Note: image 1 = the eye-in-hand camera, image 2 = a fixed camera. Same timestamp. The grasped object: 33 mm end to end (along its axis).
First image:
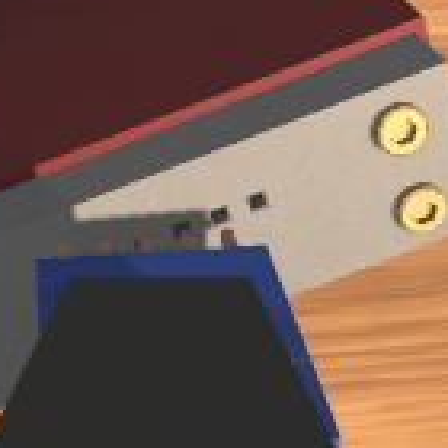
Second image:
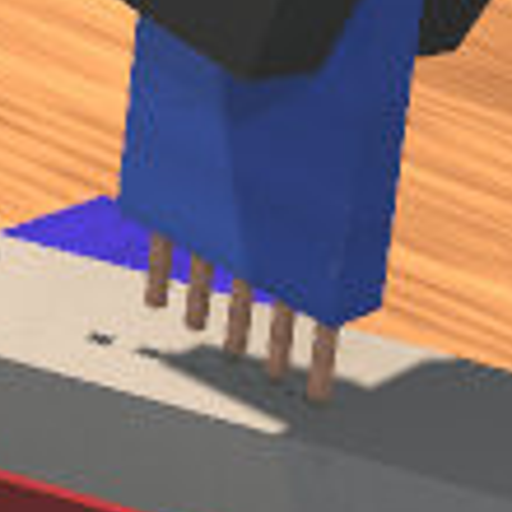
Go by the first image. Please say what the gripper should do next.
Tilt the grasped object's back end 4 deg to the right, pivoting on its tip. Twist it 18 deg anticlockwise, as seen from its back end. Move the grasped object 3.3 mm to the right and 2.2 mm away from the viewer. Then guide it straight in.
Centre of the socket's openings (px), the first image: [183, 231]
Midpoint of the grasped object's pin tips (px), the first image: [144, 239]
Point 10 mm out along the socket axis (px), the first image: [206, 285]
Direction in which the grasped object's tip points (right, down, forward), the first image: [-0.11, -0.46, 0.88]
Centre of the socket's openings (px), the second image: [199, 364]
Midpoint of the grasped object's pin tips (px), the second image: [235, 349]
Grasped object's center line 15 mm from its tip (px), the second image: [260, 141]
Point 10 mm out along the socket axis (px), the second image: [207, 224]
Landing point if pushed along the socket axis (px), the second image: [233, 390]
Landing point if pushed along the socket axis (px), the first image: [139, 224]
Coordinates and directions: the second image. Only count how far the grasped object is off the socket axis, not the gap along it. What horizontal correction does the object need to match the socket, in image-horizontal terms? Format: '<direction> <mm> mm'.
left 2.2 mm
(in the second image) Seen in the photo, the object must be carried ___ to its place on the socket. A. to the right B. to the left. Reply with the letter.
B
